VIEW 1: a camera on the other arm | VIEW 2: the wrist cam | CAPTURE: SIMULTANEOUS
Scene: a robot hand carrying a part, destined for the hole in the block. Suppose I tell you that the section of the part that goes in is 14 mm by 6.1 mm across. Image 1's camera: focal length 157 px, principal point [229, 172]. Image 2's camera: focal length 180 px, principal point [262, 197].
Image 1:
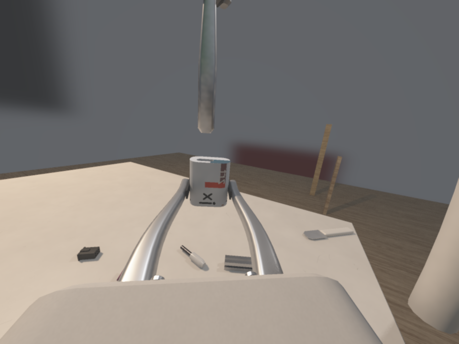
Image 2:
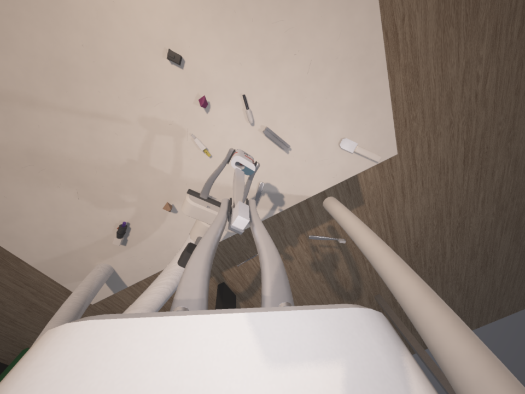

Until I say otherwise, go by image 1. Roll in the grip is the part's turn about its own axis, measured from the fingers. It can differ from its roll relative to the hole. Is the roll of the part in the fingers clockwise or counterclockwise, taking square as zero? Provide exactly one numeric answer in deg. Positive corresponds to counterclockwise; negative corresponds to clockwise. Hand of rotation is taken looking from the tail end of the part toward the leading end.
-28

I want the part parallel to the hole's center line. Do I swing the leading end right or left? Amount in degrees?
0 degrees
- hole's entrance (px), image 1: [205, 160]
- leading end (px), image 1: [205, 132]
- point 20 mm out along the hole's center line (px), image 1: [205, 137]
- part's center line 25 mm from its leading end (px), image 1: [206, 101]
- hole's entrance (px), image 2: [239, 165]
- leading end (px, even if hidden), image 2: [239, 170]
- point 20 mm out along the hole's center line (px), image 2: [239, 170]
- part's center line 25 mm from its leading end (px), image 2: [239, 177]
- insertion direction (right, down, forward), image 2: [-0.09, -0.46, 0.88]
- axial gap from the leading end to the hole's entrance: 0.0240 m
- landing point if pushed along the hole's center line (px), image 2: [239, 165]
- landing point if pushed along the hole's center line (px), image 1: [205, 159]
